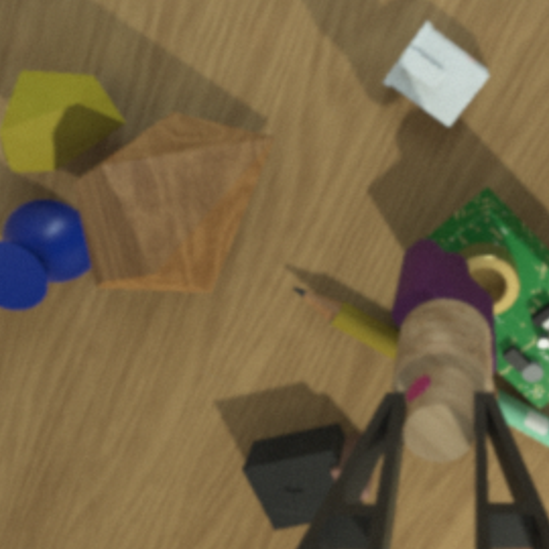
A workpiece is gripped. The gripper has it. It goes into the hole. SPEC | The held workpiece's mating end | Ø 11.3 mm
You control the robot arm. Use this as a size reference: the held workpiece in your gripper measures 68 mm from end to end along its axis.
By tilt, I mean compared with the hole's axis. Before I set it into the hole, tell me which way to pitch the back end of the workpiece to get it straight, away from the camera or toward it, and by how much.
Away from the camera by 2°

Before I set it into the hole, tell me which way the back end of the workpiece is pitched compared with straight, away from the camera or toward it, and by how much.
Toward the camera by 2°

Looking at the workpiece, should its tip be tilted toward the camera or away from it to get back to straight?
toward

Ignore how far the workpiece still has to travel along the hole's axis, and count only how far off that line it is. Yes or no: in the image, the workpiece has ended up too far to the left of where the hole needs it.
Yes

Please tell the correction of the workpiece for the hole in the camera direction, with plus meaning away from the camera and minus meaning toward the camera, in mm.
+9 mm

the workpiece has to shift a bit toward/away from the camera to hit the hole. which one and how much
away, 9 mm
